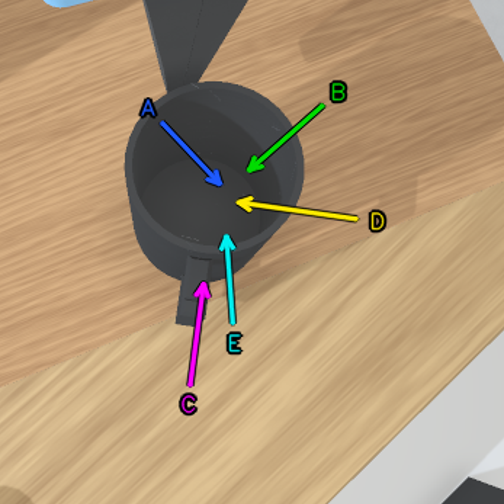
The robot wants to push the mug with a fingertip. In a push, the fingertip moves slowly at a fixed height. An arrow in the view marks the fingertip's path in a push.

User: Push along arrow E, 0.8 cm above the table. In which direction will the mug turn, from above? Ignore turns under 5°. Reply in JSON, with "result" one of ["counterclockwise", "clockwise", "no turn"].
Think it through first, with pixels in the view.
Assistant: The push goes from (232, 322) to (226, 236).
In the view, it goes mostly up.
The center of mass is at (202, 209). Projected to the push's height, it's at (198, 224).
The push's line passes right of the center of mass.
Pushing up, right of the center of mass, turns it counterclockwise.
Answer: {"result": "counterclockwise"}
